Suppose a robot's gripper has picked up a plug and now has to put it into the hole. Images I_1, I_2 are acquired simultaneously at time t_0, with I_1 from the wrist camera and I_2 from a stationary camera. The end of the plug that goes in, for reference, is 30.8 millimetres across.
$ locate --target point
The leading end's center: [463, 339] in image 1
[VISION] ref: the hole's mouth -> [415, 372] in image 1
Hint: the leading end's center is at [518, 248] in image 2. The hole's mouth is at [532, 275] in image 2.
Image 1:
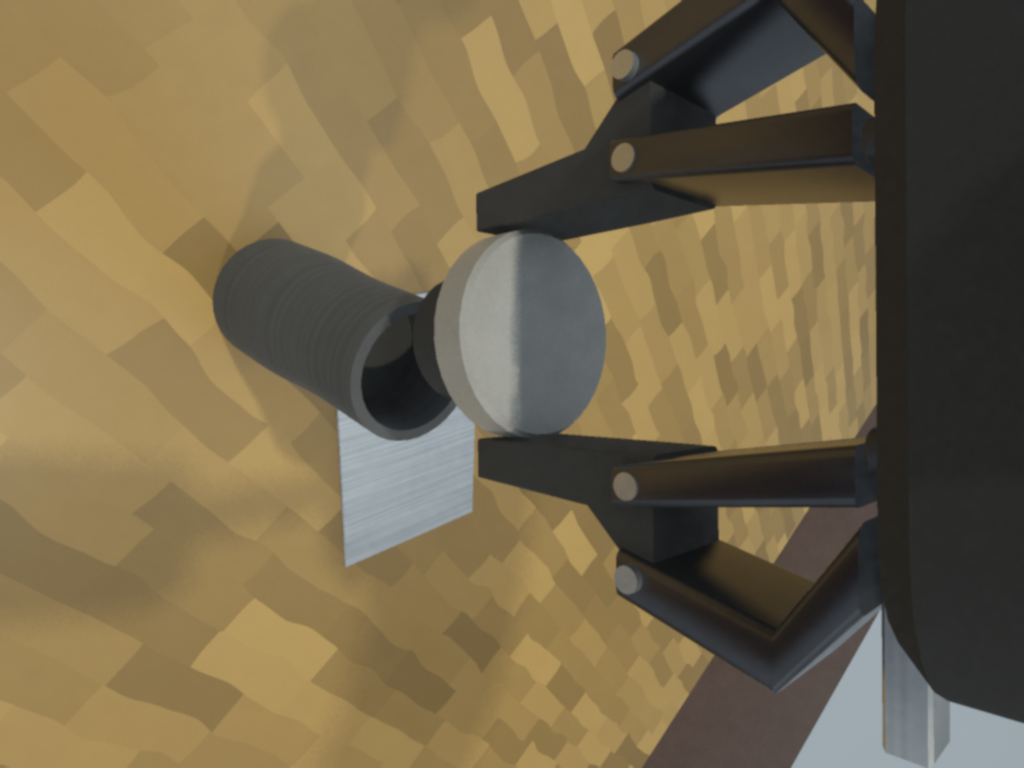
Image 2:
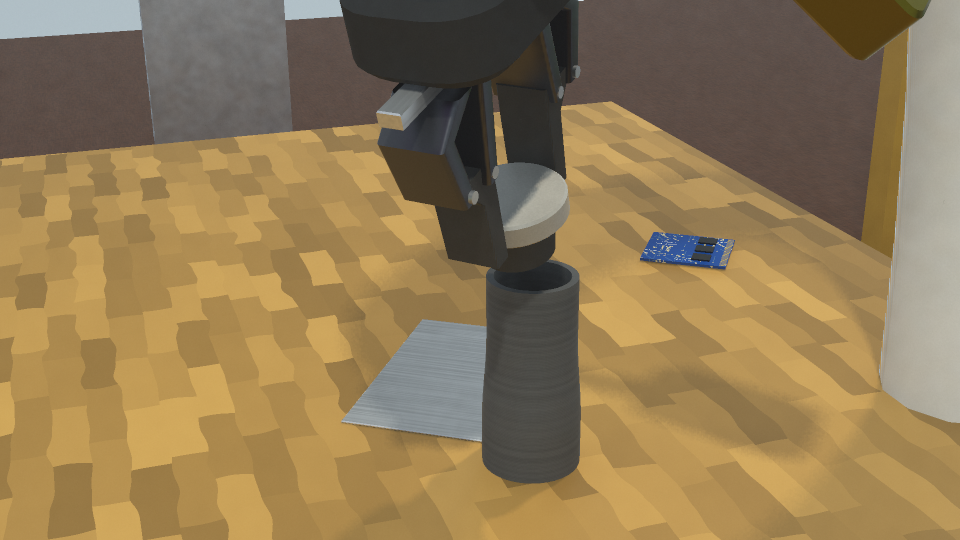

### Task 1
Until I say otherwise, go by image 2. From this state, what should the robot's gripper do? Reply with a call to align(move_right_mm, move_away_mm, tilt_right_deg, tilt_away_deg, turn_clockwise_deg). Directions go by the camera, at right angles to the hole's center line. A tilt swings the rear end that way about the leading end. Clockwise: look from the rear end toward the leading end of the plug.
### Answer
align(5.7, 11.7, 7, 16, 0)
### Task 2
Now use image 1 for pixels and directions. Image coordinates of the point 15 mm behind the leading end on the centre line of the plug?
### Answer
[508, 336]
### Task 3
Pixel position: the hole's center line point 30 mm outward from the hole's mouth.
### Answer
[492, 413]
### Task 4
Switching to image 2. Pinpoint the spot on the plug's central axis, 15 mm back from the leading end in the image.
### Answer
[513, 217]
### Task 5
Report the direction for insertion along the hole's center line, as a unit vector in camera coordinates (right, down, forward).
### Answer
[0.01, 0.93, 0.38]
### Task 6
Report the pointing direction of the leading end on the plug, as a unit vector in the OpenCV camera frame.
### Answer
[0.15, 0.78, 0.61]
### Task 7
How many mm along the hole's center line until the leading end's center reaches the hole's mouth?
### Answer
16 mm
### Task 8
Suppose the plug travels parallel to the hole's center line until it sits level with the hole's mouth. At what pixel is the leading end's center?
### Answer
[517, 286]
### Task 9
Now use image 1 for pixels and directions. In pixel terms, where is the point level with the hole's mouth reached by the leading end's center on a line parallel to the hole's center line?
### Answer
[424, 322]
